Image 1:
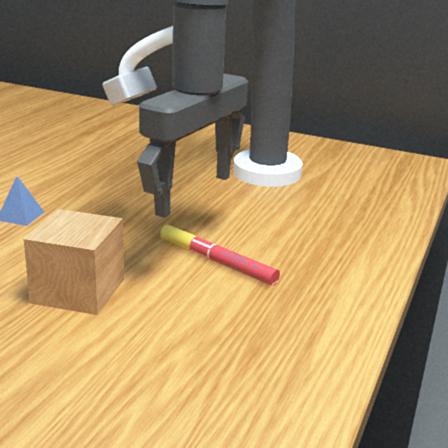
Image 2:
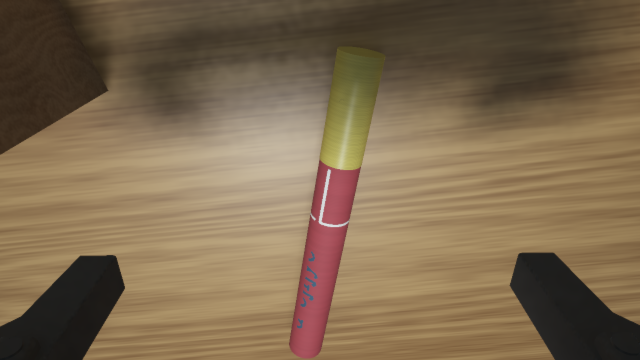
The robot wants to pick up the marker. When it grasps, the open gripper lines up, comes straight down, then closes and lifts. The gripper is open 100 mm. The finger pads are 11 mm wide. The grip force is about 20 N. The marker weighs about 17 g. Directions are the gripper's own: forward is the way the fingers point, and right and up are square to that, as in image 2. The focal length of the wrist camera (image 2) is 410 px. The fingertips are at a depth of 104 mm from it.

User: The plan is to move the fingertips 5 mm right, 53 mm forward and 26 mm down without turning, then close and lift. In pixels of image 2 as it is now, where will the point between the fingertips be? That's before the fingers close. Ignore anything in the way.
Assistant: (330, 234)

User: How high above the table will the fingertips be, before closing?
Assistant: 14 mm

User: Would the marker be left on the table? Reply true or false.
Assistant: true

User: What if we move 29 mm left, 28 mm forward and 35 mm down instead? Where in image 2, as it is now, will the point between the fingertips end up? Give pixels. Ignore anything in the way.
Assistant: (235, 297)

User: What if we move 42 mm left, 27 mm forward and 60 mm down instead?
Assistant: (206, 348)
